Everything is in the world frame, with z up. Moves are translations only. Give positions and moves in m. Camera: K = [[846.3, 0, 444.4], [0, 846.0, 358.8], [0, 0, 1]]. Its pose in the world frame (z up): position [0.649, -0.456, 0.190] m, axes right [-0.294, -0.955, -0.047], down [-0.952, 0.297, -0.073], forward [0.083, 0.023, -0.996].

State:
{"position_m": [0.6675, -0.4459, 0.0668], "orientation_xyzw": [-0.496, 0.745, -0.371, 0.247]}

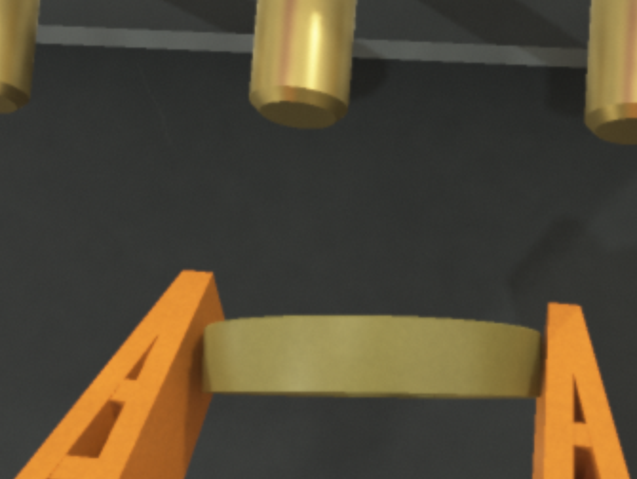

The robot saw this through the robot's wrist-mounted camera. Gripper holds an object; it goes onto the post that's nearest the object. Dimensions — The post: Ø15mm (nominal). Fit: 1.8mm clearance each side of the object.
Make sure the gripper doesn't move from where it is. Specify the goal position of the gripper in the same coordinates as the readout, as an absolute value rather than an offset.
[0.6675, -0.4459, 0.0668]

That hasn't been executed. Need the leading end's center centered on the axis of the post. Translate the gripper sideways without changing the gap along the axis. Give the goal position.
[0.6729, -0.4319, 0.0625]
